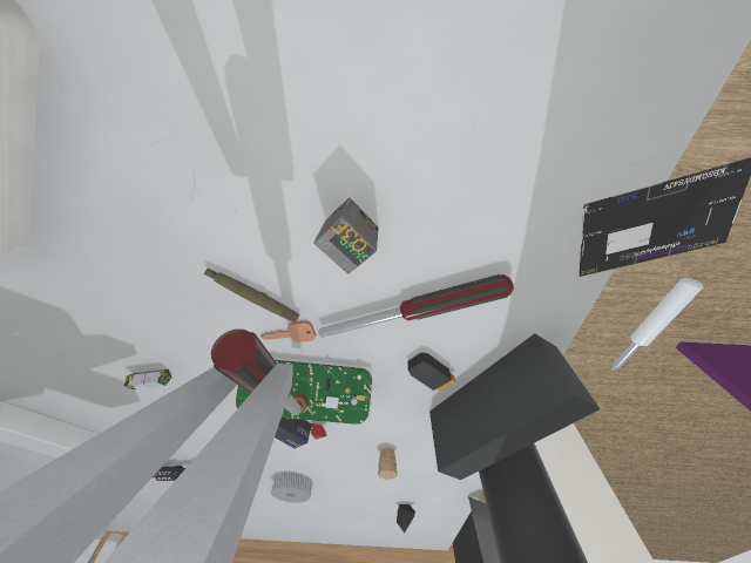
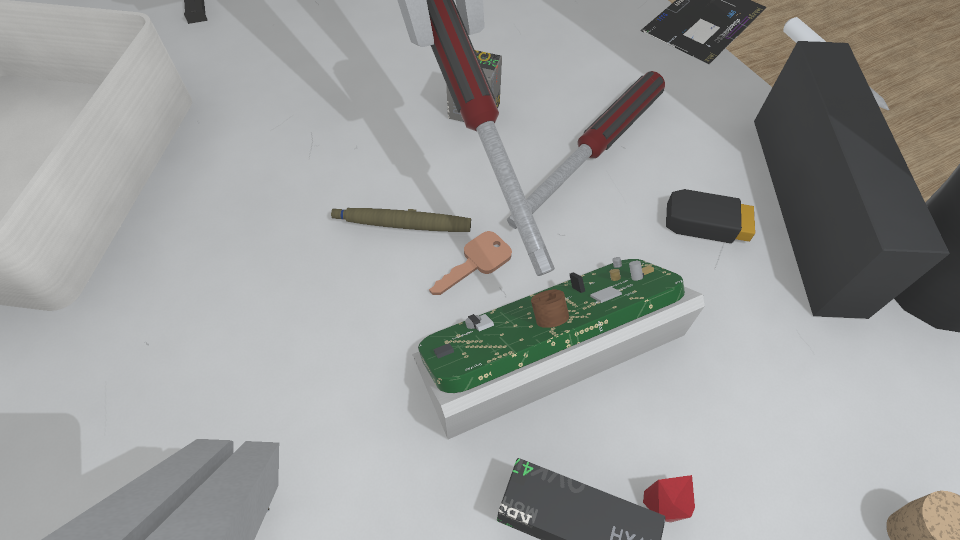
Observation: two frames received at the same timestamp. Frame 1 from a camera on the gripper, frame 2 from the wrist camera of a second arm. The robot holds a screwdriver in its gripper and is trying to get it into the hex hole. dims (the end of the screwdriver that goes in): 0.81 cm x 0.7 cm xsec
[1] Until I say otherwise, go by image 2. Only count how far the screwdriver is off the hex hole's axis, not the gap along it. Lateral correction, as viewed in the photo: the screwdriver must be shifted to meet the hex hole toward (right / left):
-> Left
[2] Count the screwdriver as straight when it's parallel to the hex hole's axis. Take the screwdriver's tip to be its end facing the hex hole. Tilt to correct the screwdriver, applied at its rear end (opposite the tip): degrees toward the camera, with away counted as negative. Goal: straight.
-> 25°
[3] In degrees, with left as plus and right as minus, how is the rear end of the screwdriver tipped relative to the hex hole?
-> +9°
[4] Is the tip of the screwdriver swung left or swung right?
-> It's swung right.
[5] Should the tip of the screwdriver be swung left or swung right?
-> It should be swung left.
